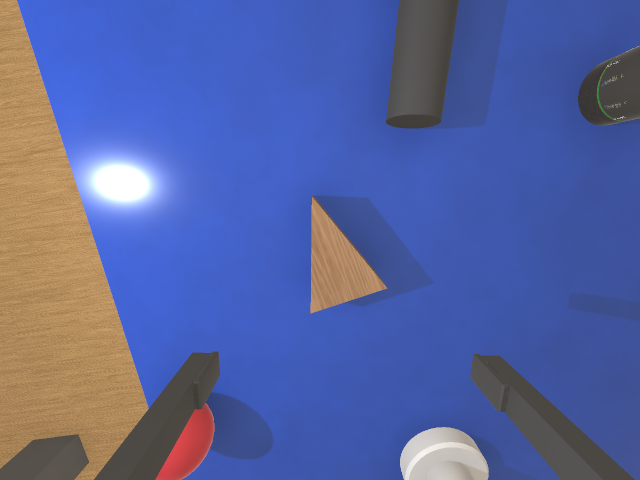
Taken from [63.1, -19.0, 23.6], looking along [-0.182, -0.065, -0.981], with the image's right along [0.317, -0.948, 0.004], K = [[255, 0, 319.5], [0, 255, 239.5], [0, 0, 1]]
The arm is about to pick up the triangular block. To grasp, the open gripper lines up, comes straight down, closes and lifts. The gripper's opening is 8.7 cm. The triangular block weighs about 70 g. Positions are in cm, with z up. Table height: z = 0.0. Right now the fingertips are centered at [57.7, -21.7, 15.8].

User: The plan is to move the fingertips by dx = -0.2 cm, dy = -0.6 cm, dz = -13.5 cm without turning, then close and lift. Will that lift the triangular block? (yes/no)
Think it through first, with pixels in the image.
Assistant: Open fingertips: [285, 262] and [385, 263]
Their height above the table: 2.3 cm
Way in: clear.
The fingers overlap it by 1.5 cm from their tips.
Width at the pads: 4.9 cm
Once gripped, the pads press on it about 20° from head-on.
Weight: about 70 g
Center of mass: [335, 261], 0.4 cm horizontally from the middle of where it's gripped
The pads can hold that.
Answer: yes

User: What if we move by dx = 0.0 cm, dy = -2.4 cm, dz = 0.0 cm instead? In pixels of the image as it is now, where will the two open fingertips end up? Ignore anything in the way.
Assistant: [286, 381] and [532, 384]

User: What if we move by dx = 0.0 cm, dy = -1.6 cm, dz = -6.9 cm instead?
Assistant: [288, 295] and [429, 297]

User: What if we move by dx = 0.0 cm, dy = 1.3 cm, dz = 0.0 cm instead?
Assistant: [183, 352] and [436, 354]

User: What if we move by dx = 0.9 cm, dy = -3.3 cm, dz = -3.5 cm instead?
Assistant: [319, 317] and [499, 319]
